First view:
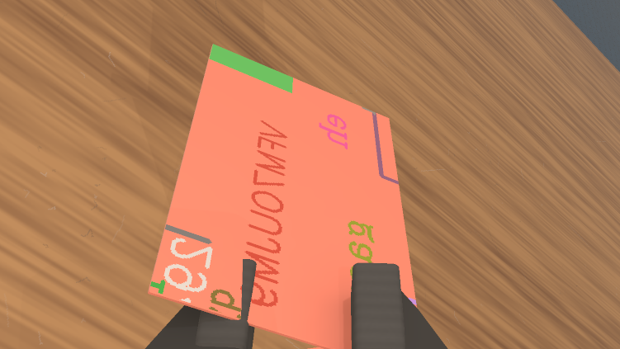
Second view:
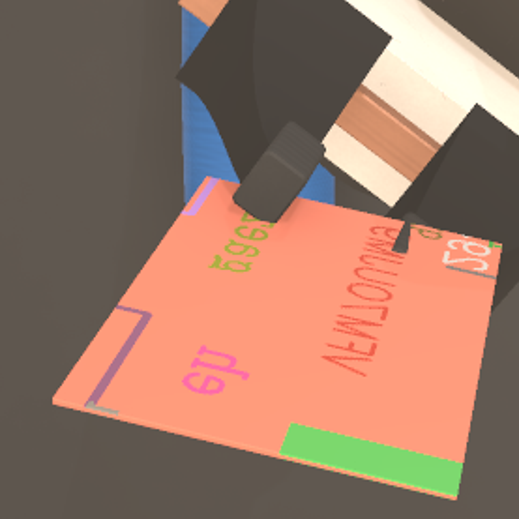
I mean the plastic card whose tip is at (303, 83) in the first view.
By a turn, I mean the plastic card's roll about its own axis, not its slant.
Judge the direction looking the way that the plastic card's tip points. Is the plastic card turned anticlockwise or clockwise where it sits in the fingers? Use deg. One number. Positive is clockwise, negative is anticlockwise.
26
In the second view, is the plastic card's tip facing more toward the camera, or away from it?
toward
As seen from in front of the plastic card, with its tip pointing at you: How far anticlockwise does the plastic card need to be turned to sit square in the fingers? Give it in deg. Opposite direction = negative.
-26
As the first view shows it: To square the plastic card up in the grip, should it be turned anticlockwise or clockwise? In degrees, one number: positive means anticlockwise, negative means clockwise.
26
